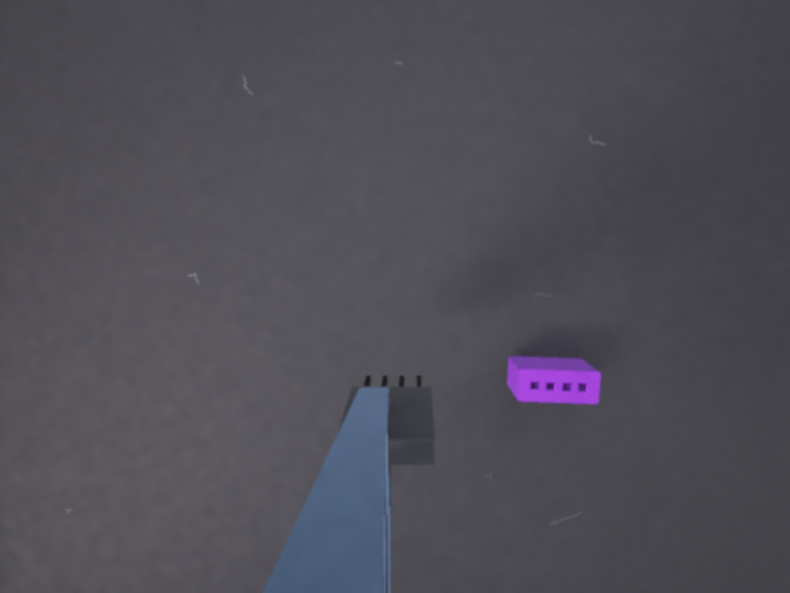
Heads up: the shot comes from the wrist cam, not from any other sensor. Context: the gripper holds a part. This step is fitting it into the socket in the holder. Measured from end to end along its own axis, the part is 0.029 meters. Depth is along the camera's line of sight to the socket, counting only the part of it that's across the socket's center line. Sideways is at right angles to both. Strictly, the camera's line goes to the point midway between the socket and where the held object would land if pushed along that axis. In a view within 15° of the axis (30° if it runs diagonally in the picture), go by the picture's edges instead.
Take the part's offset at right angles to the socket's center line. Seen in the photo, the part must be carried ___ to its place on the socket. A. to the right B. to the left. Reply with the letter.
A
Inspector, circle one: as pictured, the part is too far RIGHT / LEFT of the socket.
Left
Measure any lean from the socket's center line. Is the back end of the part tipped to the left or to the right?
left
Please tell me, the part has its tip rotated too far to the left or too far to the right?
Too far to the right.
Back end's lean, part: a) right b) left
b
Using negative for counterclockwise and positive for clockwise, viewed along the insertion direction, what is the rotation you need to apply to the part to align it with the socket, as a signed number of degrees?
+3°
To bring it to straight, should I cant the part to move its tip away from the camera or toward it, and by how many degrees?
Tip away from the camera, 6°
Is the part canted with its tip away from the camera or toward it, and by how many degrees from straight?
Tip toward the camera, 6°
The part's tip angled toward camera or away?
toward
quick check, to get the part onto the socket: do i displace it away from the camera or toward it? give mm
away from the camera, 18.4 mm
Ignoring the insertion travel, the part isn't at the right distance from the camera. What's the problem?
It's too close to the camera.
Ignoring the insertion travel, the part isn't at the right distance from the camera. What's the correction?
Move it farther from the camera.
